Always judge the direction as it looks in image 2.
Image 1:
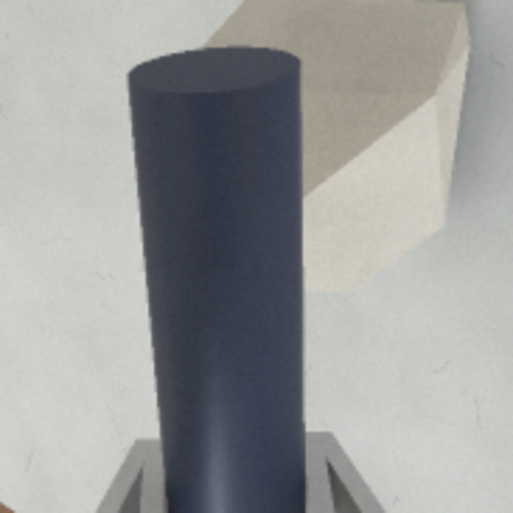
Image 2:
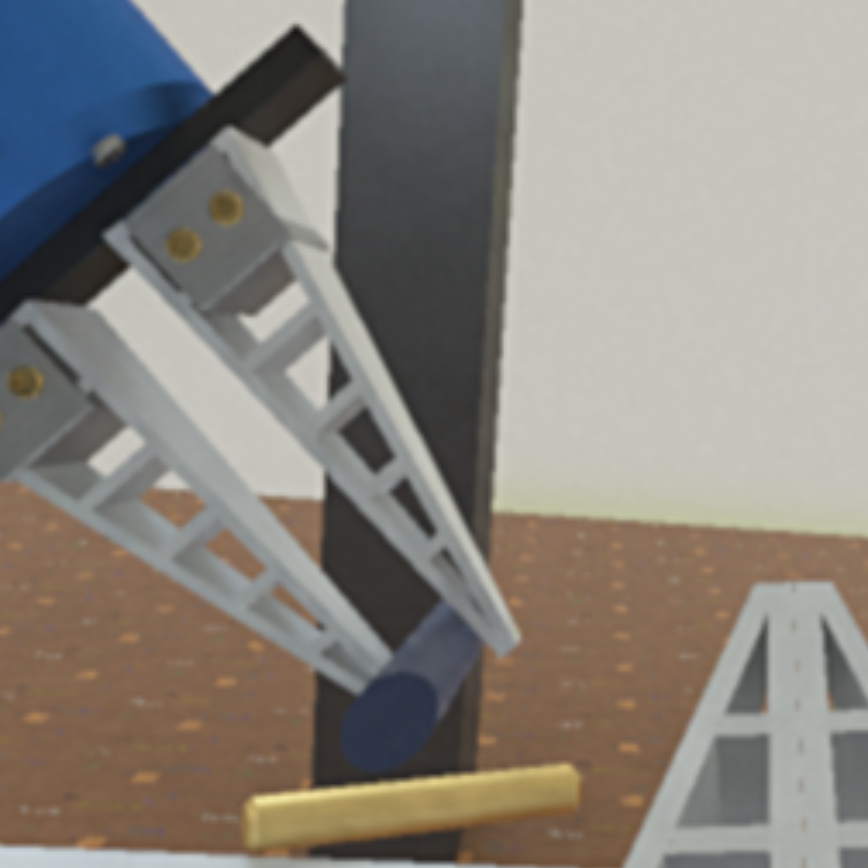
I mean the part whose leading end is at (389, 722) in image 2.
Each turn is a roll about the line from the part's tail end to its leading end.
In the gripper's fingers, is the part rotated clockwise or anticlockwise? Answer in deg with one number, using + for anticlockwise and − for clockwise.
8
